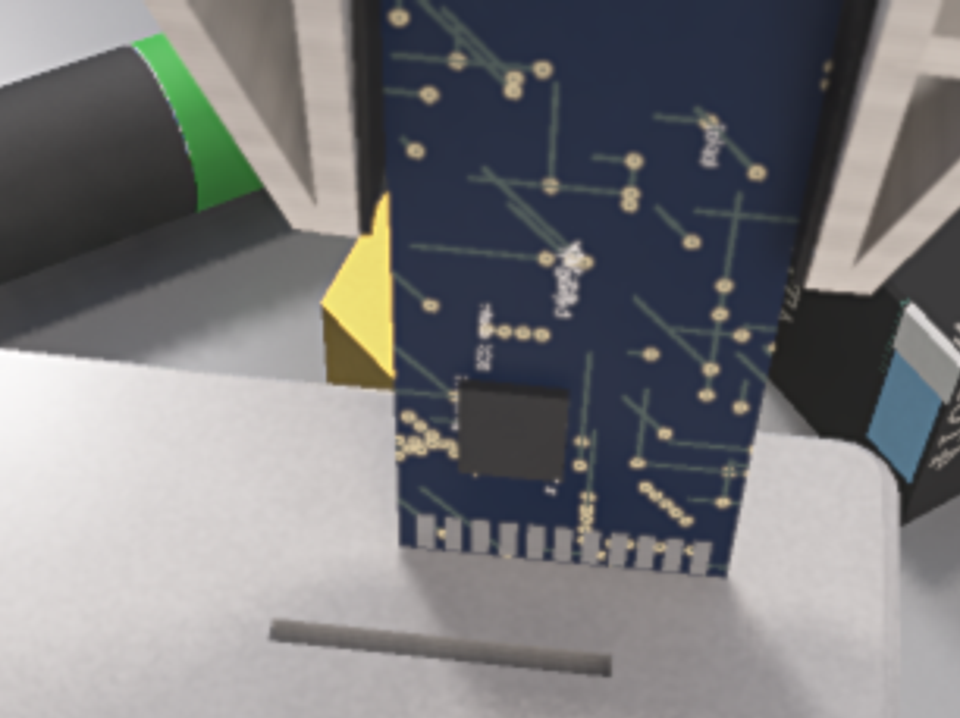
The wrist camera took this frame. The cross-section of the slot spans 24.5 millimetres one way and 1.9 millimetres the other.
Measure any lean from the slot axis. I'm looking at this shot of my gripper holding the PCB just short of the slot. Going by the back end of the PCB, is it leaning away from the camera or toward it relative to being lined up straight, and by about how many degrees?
Away from the camera, 5.0°

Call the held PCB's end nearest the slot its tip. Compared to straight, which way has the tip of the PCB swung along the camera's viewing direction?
Toward the camera

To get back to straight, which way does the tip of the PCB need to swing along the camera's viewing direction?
Away from the camera

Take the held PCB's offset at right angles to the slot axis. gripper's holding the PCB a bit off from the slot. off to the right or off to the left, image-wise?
to the right

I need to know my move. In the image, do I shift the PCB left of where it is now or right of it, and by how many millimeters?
Left of it, 8.4 mm

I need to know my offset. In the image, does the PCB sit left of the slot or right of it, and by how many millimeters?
Right of it, 8.4 mm

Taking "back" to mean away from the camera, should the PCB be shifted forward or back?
forward

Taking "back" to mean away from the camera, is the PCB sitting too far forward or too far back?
too far back
